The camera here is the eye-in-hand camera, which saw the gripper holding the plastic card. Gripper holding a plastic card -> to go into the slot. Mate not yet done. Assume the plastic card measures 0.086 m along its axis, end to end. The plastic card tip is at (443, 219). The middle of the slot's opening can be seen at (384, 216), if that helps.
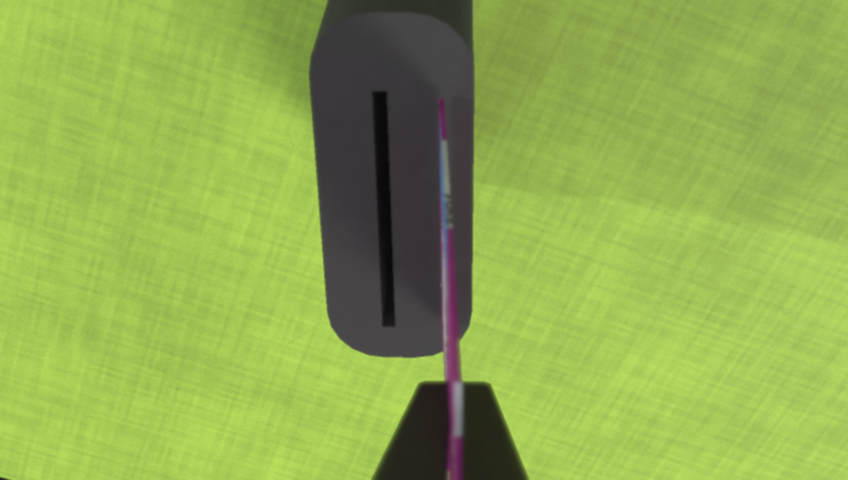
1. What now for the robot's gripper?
Move the plastic card 12.0 mm left and 1.1 mm to the far side. Then push it straight in.
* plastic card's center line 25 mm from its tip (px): (446, 288)
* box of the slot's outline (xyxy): [371, 90, 395, 326]
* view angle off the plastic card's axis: 30°
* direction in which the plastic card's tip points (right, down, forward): [-0.01, -0.52, 0.85]
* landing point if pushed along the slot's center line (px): (443, 216)
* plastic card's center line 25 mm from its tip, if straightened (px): (441, 288)
